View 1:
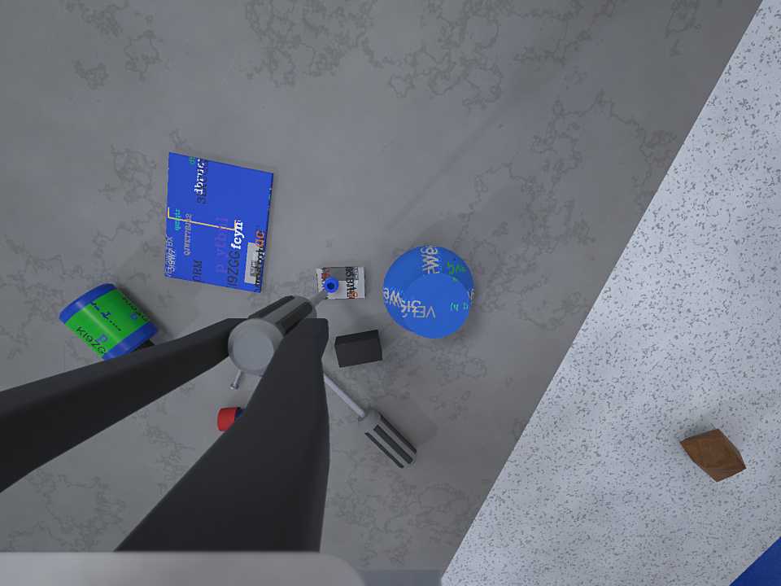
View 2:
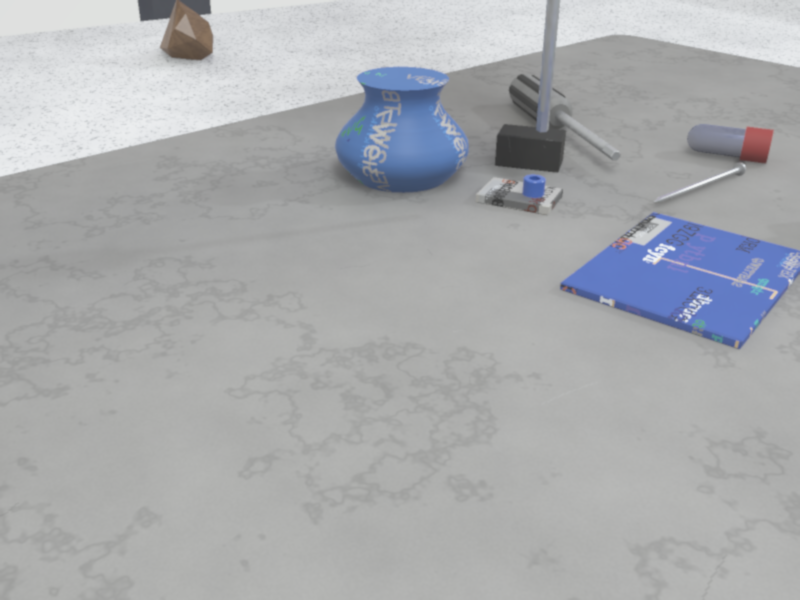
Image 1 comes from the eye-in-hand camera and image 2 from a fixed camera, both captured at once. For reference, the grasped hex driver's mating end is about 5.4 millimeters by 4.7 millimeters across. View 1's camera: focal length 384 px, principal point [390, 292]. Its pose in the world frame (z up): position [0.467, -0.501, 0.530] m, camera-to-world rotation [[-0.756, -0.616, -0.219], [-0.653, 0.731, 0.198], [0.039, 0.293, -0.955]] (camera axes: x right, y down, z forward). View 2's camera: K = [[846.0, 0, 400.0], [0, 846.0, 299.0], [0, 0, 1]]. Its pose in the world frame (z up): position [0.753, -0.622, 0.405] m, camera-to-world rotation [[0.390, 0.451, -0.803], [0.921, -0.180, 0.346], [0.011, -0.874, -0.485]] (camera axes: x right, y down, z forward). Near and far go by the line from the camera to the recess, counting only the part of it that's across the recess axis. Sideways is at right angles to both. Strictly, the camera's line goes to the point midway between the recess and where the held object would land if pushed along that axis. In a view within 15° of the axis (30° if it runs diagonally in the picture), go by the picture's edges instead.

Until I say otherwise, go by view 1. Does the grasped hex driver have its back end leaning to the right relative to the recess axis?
No
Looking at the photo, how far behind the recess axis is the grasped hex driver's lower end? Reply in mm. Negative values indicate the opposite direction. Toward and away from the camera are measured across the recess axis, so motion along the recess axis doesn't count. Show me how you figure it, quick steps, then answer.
View 1: tip at [323, 293], recess at [330, 286]
View 2: tip at [542, 130], recess at [534, 178]
Let g be the gap along the axis, d the offset away from view 1's camera, and s the offset to the right in view 1
s ≈ -2.4 mm
In view 1 it looks 6.2 mm out along the axis: 0.3 g + 0.95 d + 0.01 s = 6.2
In view 2 it looks 21.0 mm out along the axis: 0.94 g + 0.27 d + 0.23 s = 21.0
Solving: g = 23.1 mm, d = -0.8 mm
=> -0.8
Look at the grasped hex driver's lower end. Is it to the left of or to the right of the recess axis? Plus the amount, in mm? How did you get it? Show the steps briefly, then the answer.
Tip at [323, 293], recess at [330, 286]
Gap along the axis ≈ 23.2 mm
Pushed straight in, it lands at [328, 284]
Its miss has a component of 3.4 px to the left
Scale that way ≈ 1.43 px/mm
Offset = 3.4 / 1.43 = 2.4 mm
=> 2.4 mm left
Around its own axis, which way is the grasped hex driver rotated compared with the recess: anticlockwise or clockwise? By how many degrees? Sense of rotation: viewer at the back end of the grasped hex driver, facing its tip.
Unclear from this view: probably between 17 deg clockwise and 11 deg anticlockwise. I'd look again from closer, or from another side.
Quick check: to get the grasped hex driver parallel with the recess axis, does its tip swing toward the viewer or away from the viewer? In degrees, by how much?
8 deg toward
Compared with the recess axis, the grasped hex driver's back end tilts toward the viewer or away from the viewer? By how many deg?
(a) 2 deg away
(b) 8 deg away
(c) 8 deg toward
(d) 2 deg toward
c
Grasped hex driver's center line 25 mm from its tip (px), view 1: [316, 299]
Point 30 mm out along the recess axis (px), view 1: [325, 299]
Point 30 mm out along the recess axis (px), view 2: [540, 113]
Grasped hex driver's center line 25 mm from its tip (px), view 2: [546, 76]
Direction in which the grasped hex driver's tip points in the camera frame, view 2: [0.03, 0.78, 0.62]
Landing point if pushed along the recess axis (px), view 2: [537, 180]
